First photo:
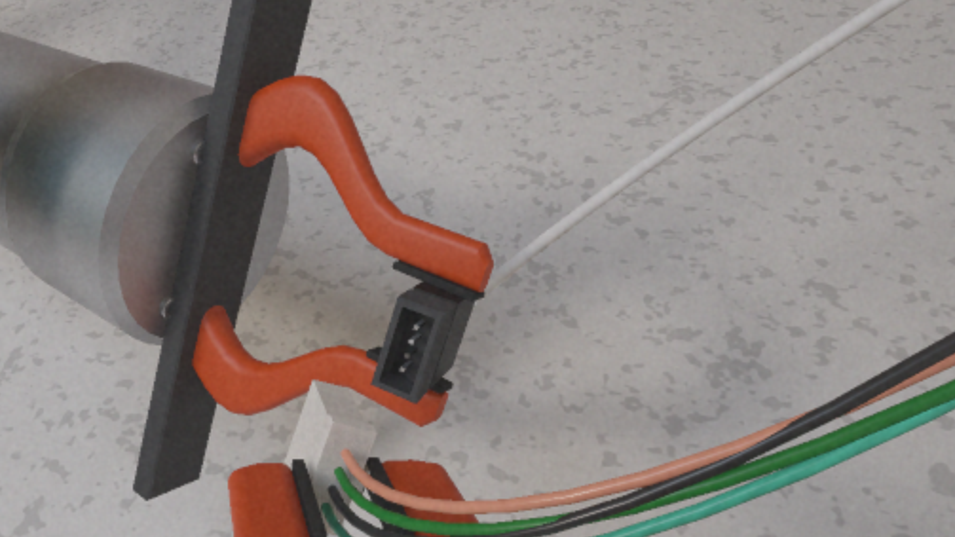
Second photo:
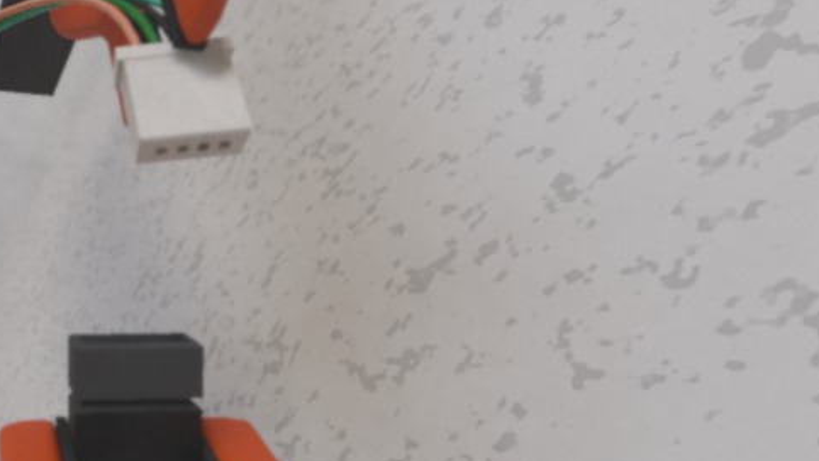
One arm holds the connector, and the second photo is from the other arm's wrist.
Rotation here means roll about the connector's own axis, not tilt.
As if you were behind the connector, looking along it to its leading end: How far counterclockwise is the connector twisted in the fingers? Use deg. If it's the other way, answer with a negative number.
-16
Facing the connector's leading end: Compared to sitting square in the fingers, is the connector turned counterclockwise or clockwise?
Counterclockwise
